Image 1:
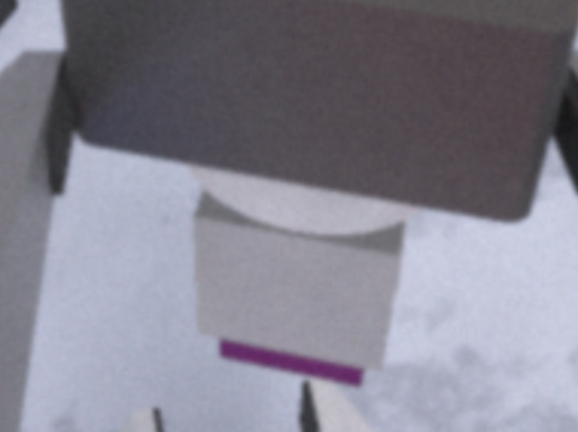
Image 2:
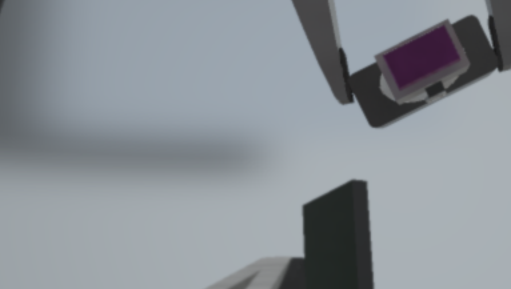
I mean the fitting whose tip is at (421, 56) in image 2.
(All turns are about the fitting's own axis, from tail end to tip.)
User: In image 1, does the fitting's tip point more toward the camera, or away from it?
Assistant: away
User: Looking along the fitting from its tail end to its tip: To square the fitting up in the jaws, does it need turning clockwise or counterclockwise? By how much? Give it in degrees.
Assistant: counterclockwise, 15°
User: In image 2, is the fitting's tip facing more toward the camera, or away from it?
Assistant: toward
